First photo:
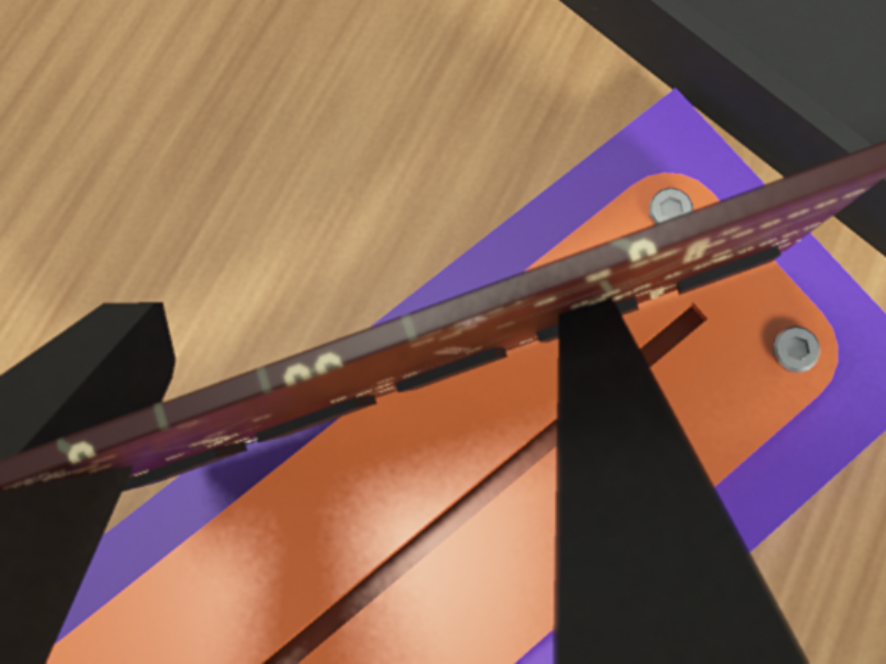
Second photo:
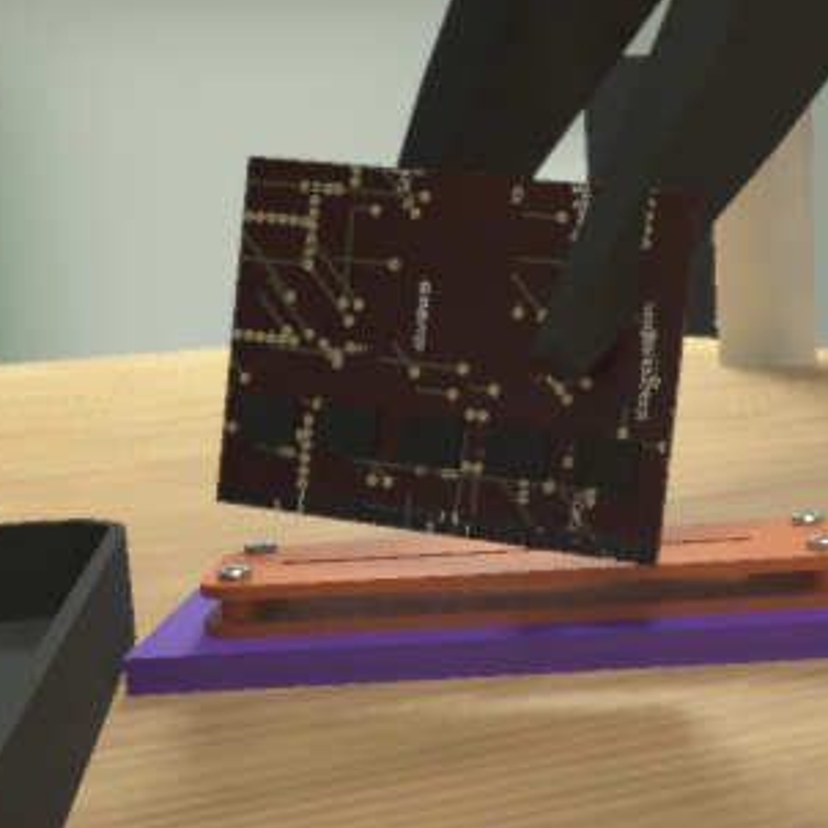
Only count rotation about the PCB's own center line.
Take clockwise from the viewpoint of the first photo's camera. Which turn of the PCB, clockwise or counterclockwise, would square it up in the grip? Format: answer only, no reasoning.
Clockwise
